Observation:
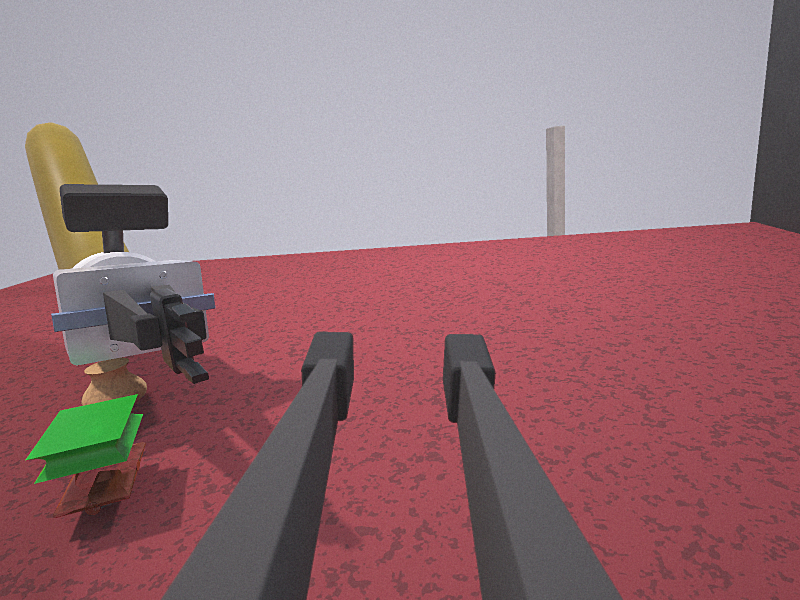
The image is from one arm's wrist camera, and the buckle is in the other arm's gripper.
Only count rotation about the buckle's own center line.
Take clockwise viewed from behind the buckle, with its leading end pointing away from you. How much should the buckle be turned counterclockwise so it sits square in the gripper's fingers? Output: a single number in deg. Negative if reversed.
4
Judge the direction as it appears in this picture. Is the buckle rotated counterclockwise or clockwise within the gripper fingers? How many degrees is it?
4° counterclockwise
